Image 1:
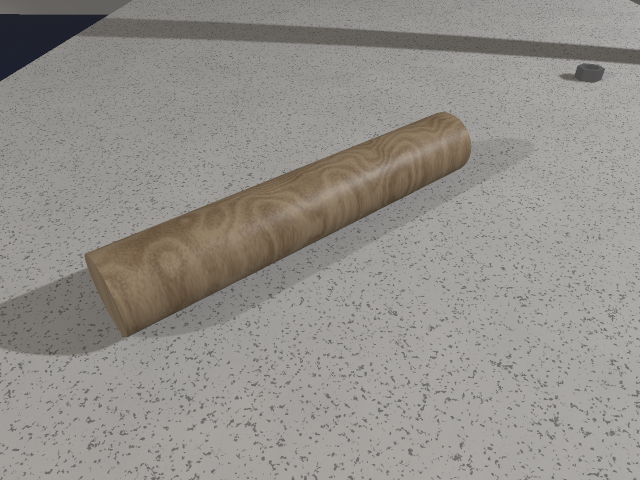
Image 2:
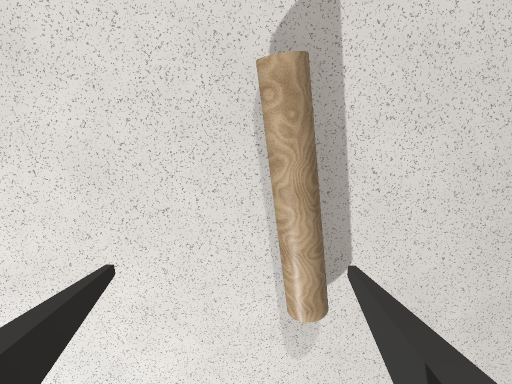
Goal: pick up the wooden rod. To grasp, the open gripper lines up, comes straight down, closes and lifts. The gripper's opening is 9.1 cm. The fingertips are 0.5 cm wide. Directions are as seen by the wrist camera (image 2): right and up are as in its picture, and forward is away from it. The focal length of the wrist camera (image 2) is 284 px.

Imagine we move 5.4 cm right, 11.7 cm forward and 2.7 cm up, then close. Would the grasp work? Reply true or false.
true

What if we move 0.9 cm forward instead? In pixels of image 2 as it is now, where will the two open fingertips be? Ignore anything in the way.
[125, 263] and [340, 264]

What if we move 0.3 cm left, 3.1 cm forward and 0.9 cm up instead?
[139, 235] and [321, 236]

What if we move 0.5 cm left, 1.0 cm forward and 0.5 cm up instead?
[114, 251] and [327, 252]

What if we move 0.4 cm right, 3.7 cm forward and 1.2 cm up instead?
[158, 226] and [332, 227]

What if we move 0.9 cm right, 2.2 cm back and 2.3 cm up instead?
[108, 213] and [398, 214]

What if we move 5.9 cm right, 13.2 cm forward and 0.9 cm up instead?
[260, 216] and [366, 216]

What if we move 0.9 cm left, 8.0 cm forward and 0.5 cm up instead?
[160, 228] and [294, 229]

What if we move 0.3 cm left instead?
[107, 268] and [340, 270]
